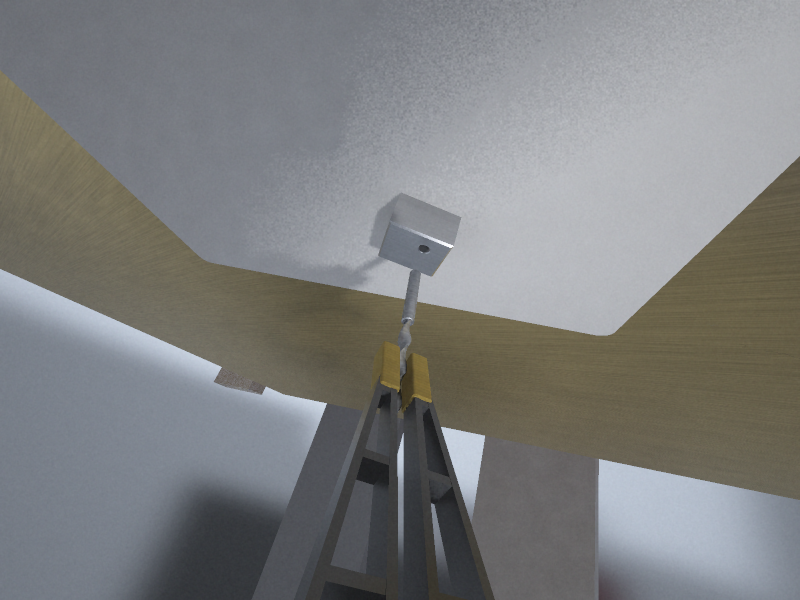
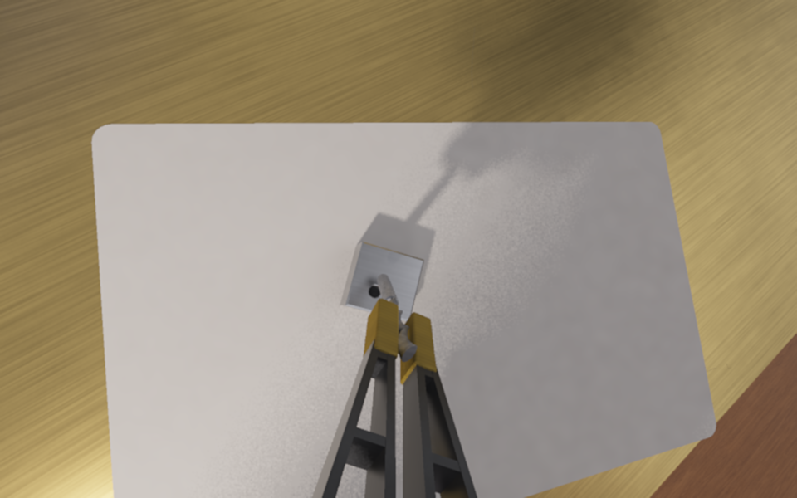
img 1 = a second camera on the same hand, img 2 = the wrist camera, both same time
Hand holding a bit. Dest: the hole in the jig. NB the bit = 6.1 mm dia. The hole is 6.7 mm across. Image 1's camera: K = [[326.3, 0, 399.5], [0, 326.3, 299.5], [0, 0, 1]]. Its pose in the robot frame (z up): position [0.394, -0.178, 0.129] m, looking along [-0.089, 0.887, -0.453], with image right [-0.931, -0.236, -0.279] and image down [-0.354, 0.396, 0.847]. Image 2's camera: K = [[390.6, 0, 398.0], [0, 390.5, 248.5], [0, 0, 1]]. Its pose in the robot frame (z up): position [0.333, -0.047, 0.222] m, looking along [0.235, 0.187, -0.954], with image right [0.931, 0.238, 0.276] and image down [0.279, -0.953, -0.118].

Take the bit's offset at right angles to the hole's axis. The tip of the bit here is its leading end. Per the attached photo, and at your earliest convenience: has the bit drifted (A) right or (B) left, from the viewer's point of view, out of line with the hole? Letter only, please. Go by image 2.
A

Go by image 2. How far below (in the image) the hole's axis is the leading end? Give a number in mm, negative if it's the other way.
-5.8

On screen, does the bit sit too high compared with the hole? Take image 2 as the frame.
Yes

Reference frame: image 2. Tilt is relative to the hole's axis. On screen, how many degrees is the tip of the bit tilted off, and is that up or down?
17.9°, up

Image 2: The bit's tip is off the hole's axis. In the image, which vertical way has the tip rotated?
Up

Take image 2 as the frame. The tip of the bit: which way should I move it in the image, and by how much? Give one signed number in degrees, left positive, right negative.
7.7°

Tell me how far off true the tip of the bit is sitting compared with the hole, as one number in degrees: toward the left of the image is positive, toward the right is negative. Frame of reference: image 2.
-7.7°

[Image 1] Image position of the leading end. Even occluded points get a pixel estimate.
[415, 273]

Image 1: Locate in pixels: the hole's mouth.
[423, 249]

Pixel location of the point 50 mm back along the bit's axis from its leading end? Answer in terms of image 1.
[403, 344]

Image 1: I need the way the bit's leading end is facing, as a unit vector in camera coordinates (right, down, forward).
[0.14, -0.68, 0.72]

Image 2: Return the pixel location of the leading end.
[382, 279]

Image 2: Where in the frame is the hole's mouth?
[374, 291]

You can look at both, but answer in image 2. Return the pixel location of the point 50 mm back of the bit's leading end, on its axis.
[395, 315]

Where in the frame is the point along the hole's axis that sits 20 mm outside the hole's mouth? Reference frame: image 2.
[384, 290]

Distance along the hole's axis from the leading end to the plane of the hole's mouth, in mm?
12.5 mm

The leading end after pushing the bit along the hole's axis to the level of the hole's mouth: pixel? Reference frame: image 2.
[377, 280]

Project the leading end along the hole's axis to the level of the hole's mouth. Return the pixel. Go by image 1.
[421, 255]

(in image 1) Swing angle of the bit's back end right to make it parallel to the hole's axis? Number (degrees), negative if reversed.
-5.4

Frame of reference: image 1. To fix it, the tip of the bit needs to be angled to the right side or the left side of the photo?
It needs to be angled to the right side.
